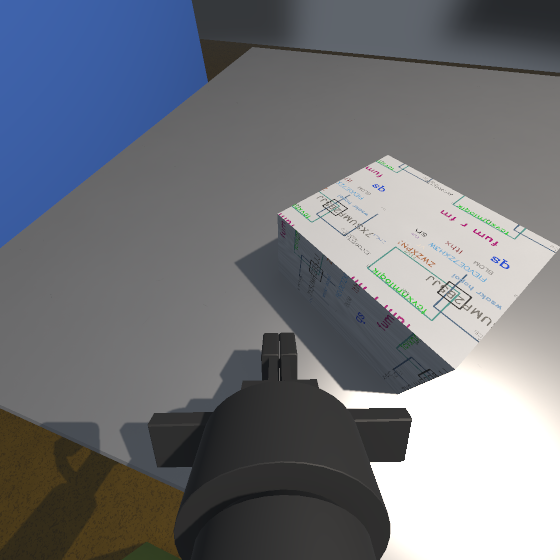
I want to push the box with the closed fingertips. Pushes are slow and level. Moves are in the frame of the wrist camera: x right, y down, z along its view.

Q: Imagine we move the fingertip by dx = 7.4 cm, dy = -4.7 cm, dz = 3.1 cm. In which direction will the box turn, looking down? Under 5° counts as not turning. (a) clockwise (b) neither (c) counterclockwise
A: b

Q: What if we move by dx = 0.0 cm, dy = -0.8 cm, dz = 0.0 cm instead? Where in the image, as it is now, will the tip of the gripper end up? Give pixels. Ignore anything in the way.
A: [279, 332]

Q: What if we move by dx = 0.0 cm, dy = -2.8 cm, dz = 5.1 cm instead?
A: [279, 295]

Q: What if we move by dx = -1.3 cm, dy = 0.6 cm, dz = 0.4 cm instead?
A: [258, 353]

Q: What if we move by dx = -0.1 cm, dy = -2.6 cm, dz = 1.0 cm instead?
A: [277, 303]

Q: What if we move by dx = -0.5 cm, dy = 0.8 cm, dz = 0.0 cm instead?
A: [271, 358]

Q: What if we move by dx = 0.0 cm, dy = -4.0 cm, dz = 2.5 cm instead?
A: [279, 281]

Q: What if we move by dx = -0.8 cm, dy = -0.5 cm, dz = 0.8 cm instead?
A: [267, 334]

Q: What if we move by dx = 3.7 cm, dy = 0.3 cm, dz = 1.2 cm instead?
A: [333, 345]
